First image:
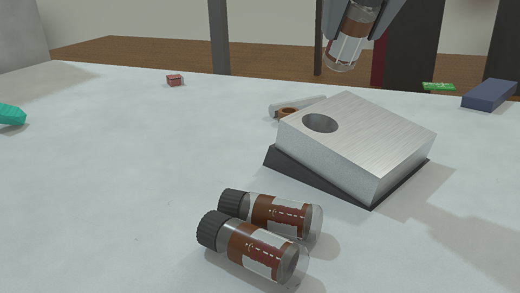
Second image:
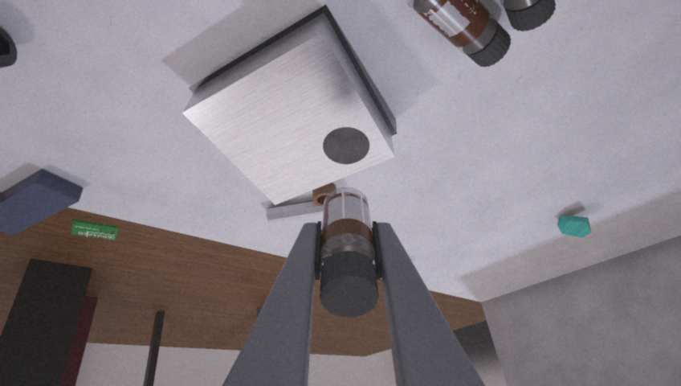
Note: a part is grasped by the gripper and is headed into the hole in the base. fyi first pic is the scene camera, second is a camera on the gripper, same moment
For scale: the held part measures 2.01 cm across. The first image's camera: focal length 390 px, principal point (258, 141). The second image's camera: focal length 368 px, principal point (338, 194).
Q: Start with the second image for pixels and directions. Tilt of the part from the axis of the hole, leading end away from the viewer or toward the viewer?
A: away
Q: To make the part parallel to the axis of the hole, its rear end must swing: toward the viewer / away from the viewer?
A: away
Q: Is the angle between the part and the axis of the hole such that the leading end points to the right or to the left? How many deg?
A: left, 1.0 degrees
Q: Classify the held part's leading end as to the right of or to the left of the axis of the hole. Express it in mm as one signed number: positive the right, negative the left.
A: -0.4
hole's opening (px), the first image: (320, 122)
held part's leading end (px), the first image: (337, 63)
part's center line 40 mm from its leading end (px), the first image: (361, 3)
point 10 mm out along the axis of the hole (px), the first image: (323, 110)
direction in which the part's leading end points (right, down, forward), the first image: [-0.18, 0.66, 0.73]
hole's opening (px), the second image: (346, 146)
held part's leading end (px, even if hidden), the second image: (345, 203)
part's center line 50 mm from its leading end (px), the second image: (348, 285)
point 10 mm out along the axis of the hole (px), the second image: (346, 158)
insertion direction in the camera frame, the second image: [0.01, -0.72, 0.70]
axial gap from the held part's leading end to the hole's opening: 43.8 mm
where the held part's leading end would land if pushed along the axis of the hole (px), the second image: (345, 143)
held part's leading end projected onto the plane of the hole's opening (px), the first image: (321, 124)
